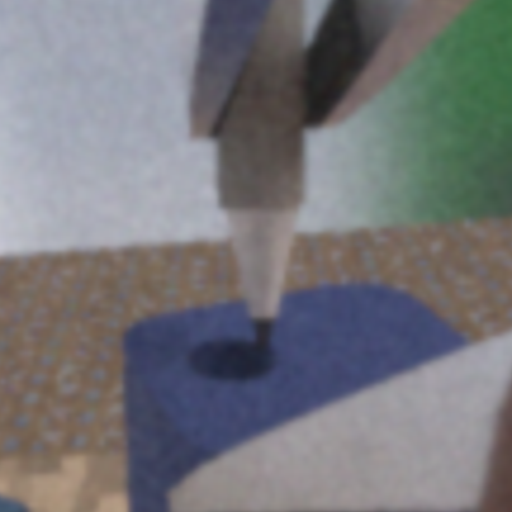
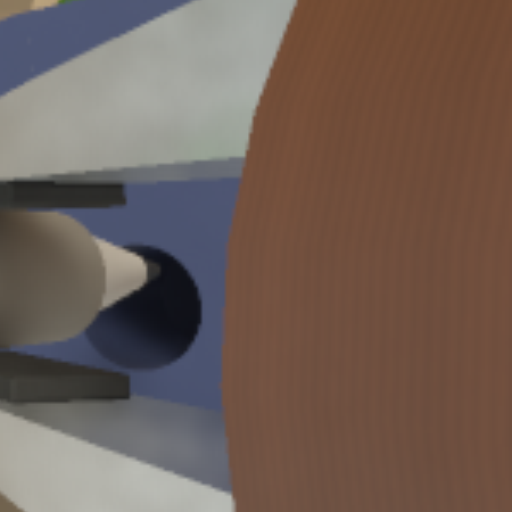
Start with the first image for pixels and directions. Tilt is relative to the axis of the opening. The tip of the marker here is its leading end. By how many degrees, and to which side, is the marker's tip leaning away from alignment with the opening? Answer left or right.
2 degrees, right
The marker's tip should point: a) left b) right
a
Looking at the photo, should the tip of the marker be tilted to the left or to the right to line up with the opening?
To the left.
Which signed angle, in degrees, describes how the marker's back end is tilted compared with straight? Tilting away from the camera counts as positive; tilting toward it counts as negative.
+10°
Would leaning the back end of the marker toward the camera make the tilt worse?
No
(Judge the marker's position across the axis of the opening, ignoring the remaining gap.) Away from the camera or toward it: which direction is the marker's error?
Toward the camera.
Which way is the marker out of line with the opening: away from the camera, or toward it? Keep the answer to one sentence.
It is out of line toward the camera.
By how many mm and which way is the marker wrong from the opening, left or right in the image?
6.0 mm right
